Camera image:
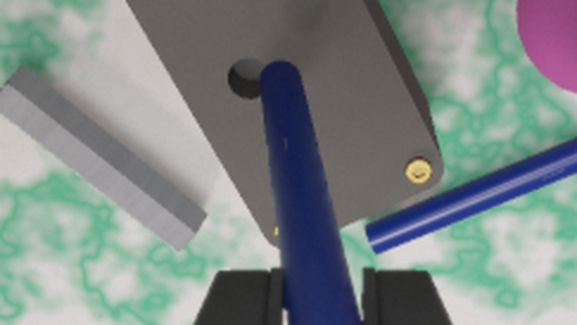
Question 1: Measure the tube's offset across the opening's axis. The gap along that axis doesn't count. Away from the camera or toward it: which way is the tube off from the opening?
toward

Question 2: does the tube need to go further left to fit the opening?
yes

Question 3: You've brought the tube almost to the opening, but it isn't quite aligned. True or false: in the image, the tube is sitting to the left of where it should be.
False

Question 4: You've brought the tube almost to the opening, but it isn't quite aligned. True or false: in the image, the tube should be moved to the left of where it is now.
True

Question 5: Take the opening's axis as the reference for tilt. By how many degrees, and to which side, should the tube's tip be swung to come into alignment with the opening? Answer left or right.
4 degrees, right

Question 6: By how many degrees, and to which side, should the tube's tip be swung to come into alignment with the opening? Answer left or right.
4 degrees, right

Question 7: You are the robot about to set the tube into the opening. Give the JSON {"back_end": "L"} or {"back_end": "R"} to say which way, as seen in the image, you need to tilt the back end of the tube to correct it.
{"back_end": "L"}

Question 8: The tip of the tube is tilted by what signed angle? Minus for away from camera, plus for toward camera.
-4°

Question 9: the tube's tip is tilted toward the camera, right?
no
